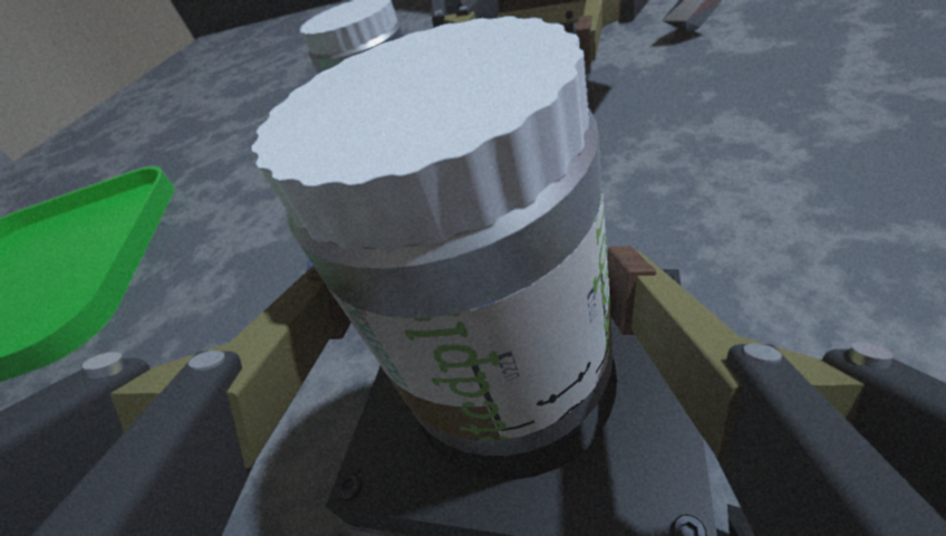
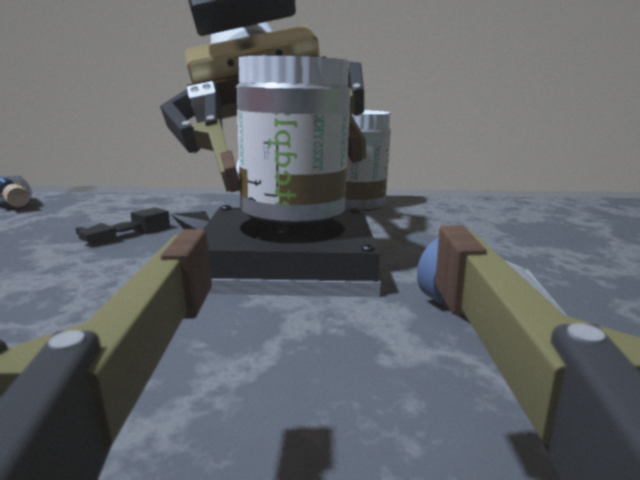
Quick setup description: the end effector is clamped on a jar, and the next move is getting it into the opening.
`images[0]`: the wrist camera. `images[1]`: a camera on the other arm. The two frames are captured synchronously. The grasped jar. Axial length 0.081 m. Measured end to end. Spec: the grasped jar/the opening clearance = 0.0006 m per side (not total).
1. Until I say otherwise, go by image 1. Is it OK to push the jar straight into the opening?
Yes. It's lined up and straight, so guide it straight in.

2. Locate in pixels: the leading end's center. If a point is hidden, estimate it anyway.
[504, 355]

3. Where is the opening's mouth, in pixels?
[511, 375]

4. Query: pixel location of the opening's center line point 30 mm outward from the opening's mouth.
[489, 313]

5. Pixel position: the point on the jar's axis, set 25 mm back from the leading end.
[485, 298]

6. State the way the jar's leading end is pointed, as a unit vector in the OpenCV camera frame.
[0.24, 0.70, 0.67]

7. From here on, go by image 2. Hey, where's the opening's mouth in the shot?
[292, 226]

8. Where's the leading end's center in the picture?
[292, 209]

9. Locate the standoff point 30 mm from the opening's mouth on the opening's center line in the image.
[293, 175]

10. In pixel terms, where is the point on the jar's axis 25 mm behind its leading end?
[293, 166]

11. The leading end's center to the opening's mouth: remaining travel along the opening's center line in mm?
10.3 mm

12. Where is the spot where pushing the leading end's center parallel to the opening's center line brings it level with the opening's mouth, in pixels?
[292, 227]

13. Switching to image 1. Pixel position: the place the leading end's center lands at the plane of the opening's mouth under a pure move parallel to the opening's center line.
[511, 375]
